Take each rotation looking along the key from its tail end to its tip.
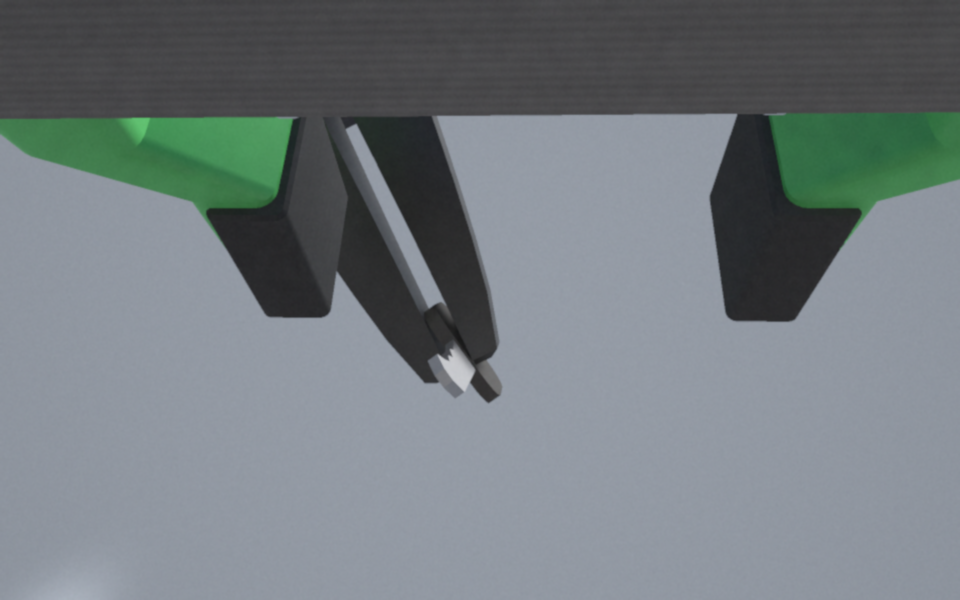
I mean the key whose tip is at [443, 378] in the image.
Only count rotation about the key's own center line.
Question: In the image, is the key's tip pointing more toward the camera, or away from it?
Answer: toward
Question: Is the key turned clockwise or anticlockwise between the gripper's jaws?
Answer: clockwise
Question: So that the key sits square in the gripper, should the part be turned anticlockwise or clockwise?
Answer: anticlockwise
